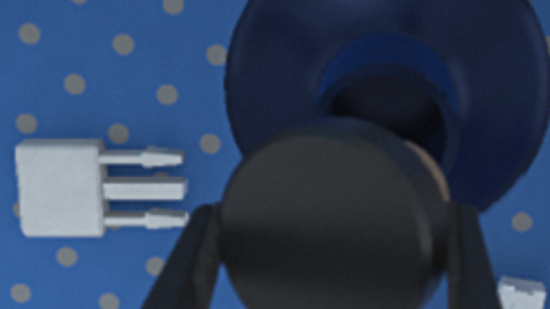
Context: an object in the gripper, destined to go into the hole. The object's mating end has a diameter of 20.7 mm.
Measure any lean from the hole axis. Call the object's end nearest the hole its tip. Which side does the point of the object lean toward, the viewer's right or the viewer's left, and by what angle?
The viewer's right, 20.0°

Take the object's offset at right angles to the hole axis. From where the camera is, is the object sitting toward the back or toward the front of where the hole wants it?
front

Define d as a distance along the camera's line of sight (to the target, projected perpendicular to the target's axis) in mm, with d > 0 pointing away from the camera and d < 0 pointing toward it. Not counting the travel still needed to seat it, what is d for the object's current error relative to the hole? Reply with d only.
-0.7

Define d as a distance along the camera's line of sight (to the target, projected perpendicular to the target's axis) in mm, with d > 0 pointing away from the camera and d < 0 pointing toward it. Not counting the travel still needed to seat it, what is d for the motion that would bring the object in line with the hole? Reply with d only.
0.7

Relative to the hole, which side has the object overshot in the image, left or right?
Right

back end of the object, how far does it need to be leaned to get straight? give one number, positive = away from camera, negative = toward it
+3.8°
